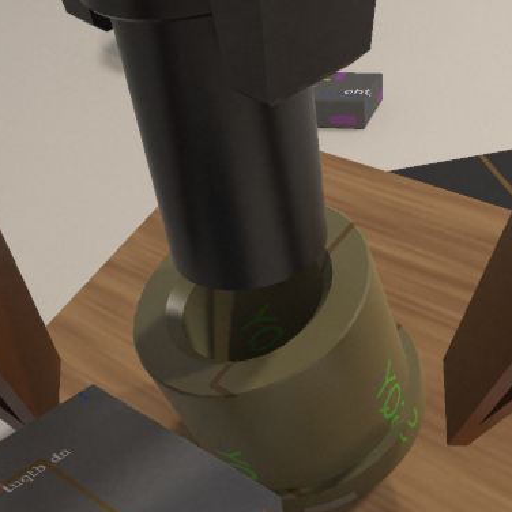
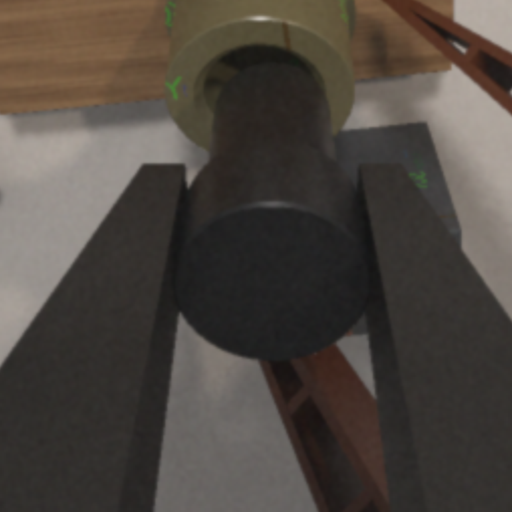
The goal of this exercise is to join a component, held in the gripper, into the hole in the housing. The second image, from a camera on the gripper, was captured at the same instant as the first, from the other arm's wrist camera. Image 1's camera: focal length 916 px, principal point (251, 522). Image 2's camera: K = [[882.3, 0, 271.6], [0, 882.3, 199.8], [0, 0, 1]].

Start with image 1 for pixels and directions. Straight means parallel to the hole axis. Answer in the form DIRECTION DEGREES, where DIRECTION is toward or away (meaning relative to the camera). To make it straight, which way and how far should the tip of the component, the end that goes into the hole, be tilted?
away 5.8
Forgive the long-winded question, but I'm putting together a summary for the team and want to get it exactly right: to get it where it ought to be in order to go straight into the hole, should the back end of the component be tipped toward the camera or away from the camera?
Toward
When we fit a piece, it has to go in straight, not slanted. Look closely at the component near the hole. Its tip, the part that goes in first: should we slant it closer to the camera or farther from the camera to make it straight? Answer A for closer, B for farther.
B
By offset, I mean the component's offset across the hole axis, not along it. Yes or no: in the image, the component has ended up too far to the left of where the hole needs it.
No
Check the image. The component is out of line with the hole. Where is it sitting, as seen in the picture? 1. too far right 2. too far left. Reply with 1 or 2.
1
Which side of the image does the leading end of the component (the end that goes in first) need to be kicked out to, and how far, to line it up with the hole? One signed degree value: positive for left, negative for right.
-13.8°
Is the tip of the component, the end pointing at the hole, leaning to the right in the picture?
No
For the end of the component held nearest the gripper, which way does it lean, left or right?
right
